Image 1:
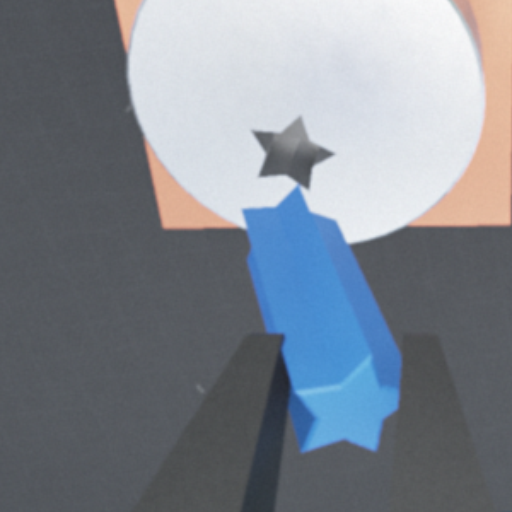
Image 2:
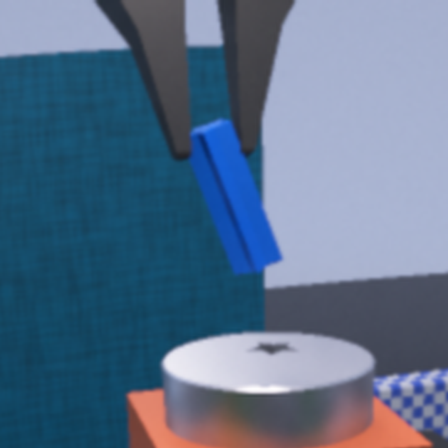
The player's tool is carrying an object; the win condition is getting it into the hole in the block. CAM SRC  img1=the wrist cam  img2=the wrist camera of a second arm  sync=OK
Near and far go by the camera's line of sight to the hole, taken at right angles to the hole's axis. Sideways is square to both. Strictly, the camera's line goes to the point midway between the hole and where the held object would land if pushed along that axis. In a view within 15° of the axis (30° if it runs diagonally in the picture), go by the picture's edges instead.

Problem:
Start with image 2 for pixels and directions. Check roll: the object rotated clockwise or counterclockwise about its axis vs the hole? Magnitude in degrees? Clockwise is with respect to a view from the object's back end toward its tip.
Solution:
1 degree clockwise
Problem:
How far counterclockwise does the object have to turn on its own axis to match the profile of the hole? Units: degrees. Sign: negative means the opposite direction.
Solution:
+1
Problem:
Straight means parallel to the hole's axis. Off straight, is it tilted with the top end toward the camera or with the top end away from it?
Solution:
Top toward
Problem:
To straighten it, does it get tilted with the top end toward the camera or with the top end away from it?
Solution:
Top away
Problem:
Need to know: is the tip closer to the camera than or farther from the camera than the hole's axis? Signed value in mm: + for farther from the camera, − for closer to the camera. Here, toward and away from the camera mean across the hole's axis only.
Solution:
-0.7
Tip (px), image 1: (285, 226)
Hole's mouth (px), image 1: (291, 154)
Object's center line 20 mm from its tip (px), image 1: (313, 300)
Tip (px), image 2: (260, 265)
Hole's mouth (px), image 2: (272, 348)
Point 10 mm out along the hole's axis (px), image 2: (272, 314)
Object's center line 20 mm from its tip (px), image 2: (234, 200)
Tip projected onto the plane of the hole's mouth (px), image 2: (261, 348)
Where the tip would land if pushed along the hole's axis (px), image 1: (311, 154)
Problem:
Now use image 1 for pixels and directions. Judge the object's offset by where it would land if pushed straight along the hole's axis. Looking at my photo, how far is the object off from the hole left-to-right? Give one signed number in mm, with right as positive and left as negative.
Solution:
+3.2 mm
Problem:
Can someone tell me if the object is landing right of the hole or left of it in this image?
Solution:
It's landing right of it.
